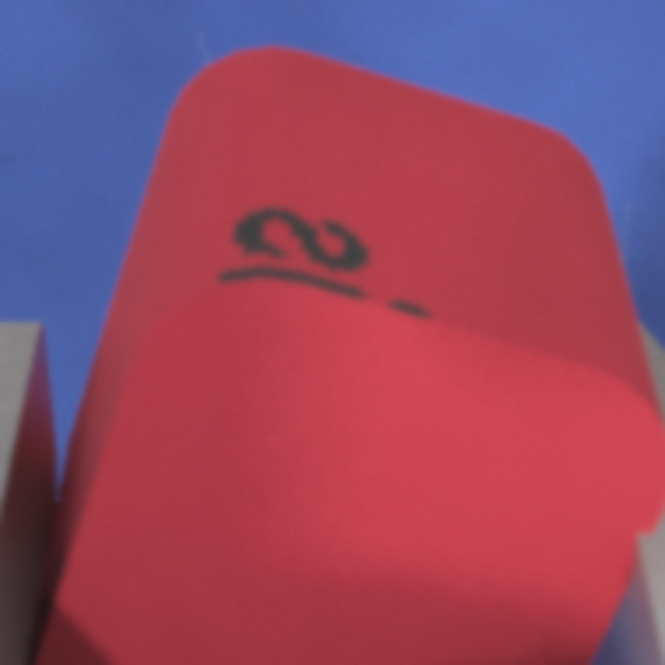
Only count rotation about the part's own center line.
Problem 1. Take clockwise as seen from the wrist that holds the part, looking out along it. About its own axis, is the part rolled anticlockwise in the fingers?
no

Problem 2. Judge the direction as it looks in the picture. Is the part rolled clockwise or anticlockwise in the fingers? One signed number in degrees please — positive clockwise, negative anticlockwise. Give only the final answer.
18

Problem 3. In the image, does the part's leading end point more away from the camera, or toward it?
away

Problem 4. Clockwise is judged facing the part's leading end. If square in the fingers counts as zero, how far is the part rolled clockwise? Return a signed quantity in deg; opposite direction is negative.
-18
